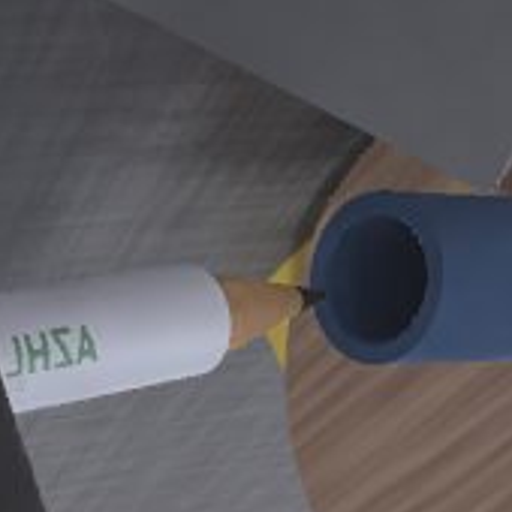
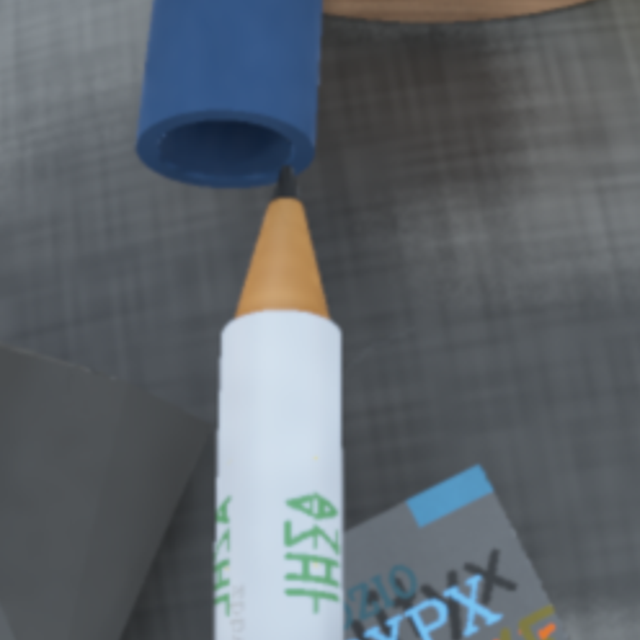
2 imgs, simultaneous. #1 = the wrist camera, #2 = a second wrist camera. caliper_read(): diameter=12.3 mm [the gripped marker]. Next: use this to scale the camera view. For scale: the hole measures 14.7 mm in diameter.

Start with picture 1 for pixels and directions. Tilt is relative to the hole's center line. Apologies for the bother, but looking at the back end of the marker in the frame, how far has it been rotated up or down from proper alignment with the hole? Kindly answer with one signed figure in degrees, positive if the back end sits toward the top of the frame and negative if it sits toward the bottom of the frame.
-7°

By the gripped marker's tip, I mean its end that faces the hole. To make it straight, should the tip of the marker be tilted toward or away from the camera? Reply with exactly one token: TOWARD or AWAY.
TOWARD

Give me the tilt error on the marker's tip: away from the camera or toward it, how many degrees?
Away from the camera, 3°

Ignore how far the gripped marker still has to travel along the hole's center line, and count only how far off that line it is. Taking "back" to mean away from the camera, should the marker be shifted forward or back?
forward

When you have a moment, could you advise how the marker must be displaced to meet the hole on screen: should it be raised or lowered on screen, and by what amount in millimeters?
Raised, 2.0 mm

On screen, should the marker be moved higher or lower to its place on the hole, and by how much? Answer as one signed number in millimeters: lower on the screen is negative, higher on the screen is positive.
+2.0 mm
